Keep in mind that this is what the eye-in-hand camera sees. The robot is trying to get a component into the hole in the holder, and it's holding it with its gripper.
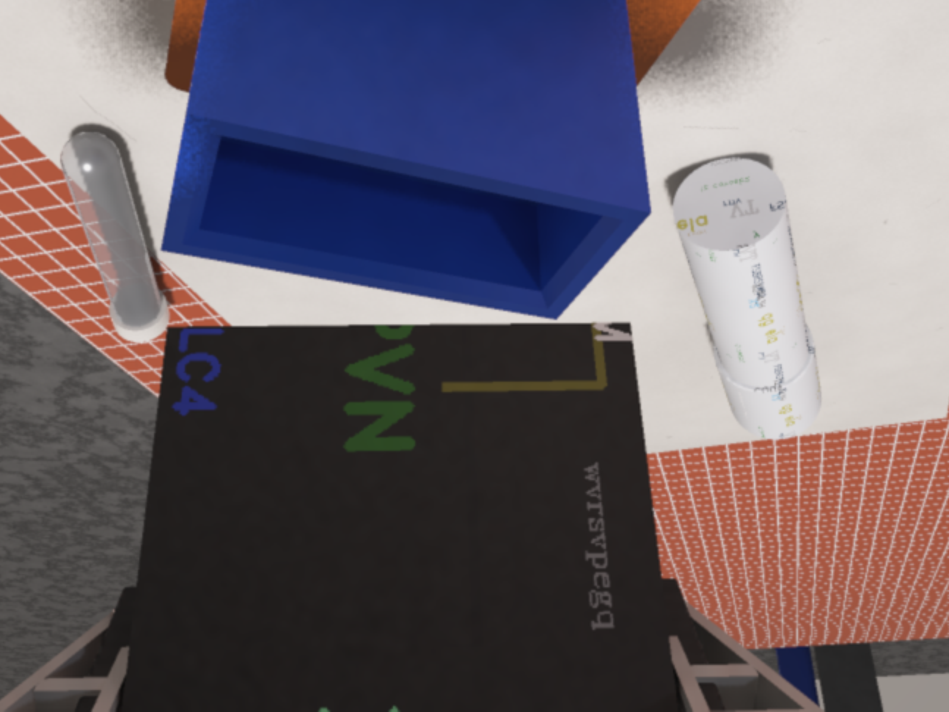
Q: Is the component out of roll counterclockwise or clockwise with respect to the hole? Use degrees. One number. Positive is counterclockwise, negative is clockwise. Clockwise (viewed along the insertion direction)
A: 17
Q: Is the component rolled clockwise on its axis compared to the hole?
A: No
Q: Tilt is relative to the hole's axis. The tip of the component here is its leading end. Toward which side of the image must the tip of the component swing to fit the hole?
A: Right
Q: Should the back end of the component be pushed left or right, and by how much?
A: Left, 2°
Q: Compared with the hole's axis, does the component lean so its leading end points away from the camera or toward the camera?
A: Toward
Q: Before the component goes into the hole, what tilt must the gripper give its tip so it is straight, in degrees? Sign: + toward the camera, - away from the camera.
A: -3°
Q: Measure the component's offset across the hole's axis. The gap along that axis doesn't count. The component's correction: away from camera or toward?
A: Away from the camera.
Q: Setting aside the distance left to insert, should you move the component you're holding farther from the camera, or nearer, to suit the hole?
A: Farther
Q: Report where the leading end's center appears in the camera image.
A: [402, 362]
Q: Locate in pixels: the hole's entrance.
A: [399, 232]
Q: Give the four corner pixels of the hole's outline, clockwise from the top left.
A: [219, 144], [605, 224], [541, 301], [197, 240]
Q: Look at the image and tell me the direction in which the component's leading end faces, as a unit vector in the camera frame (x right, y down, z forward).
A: [-0.03, -0.88, 0.48]
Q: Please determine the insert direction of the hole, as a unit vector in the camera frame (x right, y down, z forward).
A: [0.00, -0.85, 0.53]
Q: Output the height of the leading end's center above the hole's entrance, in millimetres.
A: 26.6 mm
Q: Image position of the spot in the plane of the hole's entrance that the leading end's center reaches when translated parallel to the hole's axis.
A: [407, 194]
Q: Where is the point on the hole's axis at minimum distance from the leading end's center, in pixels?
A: [393, 393]
